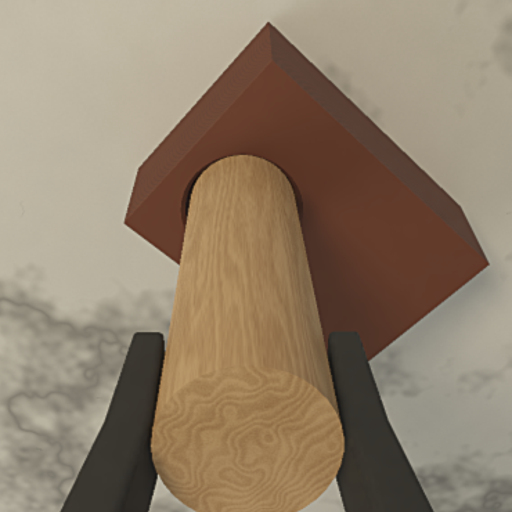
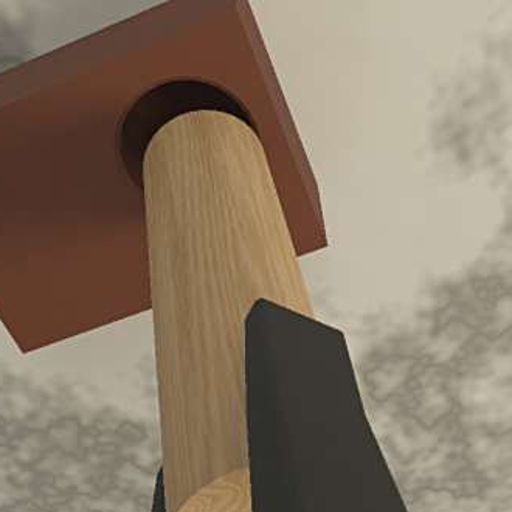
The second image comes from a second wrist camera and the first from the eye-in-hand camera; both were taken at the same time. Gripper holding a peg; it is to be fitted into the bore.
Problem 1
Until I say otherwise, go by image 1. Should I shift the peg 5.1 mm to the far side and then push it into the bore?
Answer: No. Tilt the peg's back end 7.7° to the far side, pivoting on its tip. Then make that move, and slide it straight in.

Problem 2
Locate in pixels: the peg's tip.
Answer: (242, 206)

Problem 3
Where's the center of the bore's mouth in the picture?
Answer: (242, 212)

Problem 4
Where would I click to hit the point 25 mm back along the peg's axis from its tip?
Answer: (243, 238)

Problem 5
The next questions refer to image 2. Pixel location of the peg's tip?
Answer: (204, 169)

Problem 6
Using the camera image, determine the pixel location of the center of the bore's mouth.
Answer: (187, 149)

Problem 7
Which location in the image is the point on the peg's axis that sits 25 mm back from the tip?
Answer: (214, 220)

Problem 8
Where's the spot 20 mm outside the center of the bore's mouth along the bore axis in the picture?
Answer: (183, 182)

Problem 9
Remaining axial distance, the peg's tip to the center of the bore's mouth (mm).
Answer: 6.6 mm

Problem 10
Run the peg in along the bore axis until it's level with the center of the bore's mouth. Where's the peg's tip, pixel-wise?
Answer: (205, 159)

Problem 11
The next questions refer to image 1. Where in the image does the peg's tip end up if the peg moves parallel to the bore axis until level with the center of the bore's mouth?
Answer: (242, 196)

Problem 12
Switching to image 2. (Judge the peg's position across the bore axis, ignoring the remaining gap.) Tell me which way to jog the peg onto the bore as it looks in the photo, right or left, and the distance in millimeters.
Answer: Left, 4.7 millimeters

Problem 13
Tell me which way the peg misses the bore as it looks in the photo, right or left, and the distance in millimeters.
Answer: Right, 4.7 millimeters

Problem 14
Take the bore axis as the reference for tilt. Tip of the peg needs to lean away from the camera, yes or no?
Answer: Yes

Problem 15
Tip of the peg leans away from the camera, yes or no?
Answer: No
